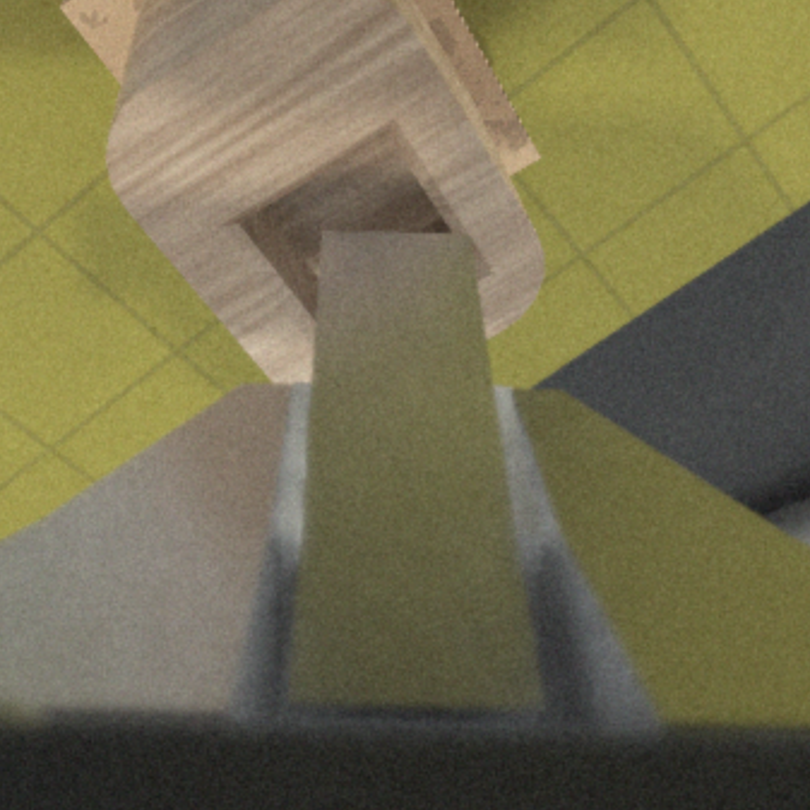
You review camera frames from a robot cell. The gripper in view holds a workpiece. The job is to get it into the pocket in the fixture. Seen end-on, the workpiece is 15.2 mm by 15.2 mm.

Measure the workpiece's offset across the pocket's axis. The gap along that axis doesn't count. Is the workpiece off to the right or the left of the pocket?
It's off to the right.
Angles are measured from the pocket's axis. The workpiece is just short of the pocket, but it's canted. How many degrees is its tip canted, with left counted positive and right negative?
-6°
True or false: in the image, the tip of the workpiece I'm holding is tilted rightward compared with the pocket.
True
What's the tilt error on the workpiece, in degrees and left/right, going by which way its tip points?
6° right
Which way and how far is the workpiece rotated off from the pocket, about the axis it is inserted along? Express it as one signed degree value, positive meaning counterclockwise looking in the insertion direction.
-32°
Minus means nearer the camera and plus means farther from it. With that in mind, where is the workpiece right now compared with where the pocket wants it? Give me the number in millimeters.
+2 mm
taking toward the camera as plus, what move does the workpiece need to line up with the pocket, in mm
+2 mm
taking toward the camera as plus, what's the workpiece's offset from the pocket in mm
-2 mm
